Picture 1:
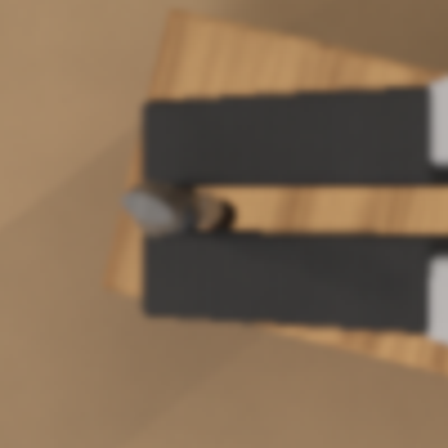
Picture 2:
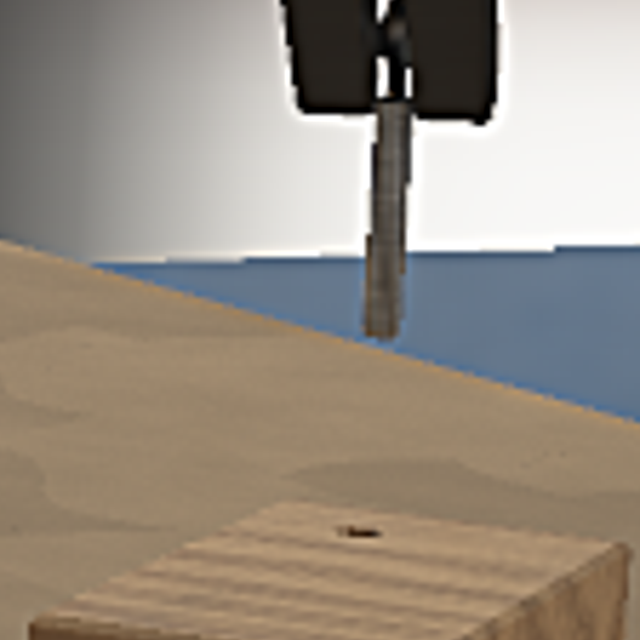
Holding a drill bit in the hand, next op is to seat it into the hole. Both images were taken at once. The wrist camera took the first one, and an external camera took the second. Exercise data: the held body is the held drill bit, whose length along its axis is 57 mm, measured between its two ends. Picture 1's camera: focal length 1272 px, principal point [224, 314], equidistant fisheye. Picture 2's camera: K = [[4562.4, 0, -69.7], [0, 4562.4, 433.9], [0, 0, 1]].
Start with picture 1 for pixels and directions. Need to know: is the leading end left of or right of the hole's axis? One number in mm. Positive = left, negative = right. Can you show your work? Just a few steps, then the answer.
Leading end at [204, 208], hole at [221, 215]
Gap along the axis ≈ 21.1 mm
Pushed straight in, it lands at [218, 208]
Its miss has a component of 3.6 px left
Scale that way ≈ 7.41 px/mm
Offset = 3.6 / 7.41 = 0.5 mm
Answer: 0.5

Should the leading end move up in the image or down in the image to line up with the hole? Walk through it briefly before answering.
Leading end at [204, 208], hole at [221, 215]
Gap along the axis ≈ 21.1 mm
Pushed straight in, it lands at [218, 208]
Its miss has a component of 7.2 px up in the image
Scale that way ≈ 7.42 px/mm
Offset = 7.2 / 7.42 = 1.0 mm
Answer: Down

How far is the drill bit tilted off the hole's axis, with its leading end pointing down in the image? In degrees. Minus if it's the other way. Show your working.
Leading end at [204, 208]
50 mm back along its center line: [156, 208]
If it were straight, that would be at [148, 209]
The difference has a component of 0.3 px up in the image
At about 12.63 px/mm, that's 0.3 / 12.63 = 0.0 mm
Its back end leans asin(0.0 / 50) = 0° that way
Answer: 0
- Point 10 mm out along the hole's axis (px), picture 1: [215, 216]
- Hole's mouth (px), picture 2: [358, 532]
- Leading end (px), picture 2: [380, 336]
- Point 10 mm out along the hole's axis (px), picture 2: [364, 439]
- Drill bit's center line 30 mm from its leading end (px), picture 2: [398, 52]
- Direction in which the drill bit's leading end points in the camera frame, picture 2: [-0.04, 0.98, 0.19]
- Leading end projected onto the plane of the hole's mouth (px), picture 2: [368, 531]
